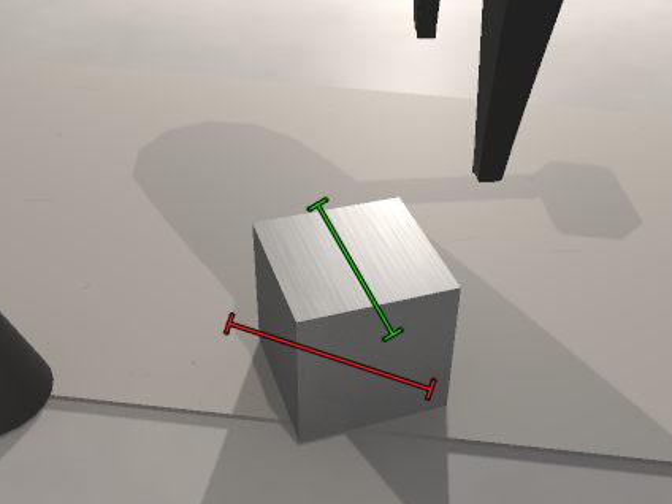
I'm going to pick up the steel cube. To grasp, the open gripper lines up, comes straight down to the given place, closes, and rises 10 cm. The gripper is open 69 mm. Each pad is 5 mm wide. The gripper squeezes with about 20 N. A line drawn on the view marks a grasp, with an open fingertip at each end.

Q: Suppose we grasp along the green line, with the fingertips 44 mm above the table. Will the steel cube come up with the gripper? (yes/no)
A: yes
